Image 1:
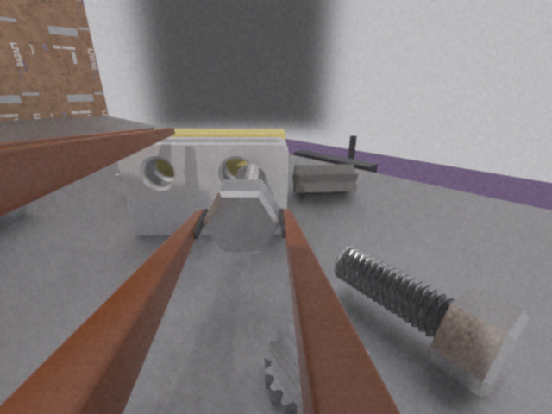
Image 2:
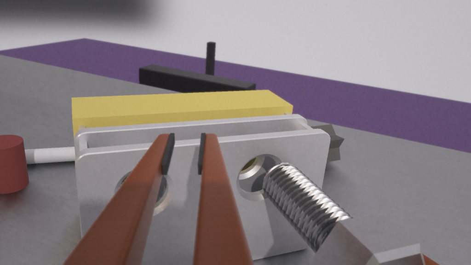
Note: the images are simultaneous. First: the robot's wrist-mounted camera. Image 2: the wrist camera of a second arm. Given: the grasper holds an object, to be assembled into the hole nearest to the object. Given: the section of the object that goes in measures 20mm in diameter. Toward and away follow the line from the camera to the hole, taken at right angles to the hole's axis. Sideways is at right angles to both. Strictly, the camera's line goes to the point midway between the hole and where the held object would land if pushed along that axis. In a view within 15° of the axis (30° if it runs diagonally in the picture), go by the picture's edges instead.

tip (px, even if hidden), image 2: [280, 180]
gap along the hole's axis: 0.2 mm
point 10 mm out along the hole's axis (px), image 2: [270, 188]
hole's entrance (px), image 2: [261, 178]
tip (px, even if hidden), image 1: [251, 177]
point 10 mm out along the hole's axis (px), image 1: [234, 178]
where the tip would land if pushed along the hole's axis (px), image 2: [279, 180]
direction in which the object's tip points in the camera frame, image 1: [-0.02, -0.39, 0.92]
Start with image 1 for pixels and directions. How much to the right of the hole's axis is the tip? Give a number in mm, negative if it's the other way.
10.5
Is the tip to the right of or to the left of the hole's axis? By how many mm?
10.5 mm right
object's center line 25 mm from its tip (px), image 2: [307, 208]
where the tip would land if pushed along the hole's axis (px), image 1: [251, 177]
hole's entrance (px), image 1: [236, 173]
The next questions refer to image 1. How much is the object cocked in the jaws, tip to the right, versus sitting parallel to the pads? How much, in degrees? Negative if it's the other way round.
0
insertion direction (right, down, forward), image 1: [-0.03, -0.40, 0.92]
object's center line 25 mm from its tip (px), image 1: [248, 189]
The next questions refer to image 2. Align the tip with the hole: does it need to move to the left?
yes
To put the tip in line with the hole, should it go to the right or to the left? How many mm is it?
5.8 mm left
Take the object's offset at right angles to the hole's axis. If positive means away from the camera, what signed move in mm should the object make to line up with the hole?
-8.7 mm
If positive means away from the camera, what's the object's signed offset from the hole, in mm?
+8.7 mm
